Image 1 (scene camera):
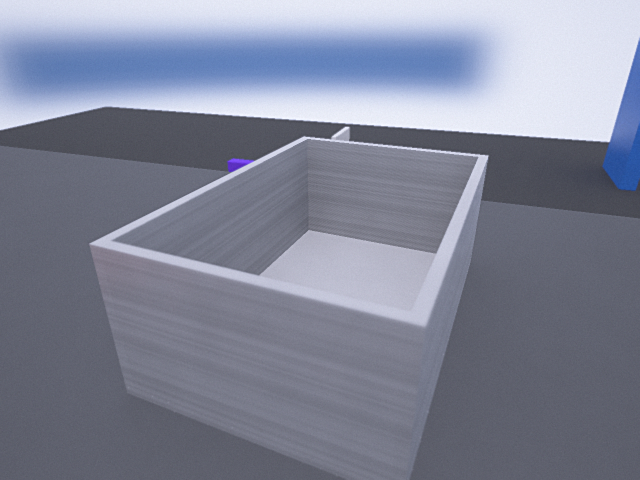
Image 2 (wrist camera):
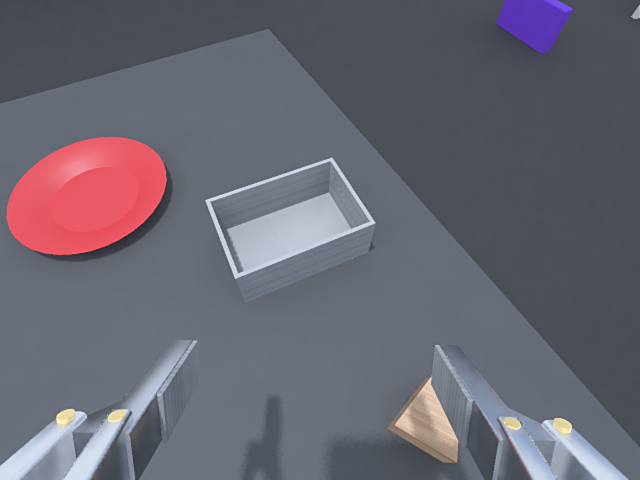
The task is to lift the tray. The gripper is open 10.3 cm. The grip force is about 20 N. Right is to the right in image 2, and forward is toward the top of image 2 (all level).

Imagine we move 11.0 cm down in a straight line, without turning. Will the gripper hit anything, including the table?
No
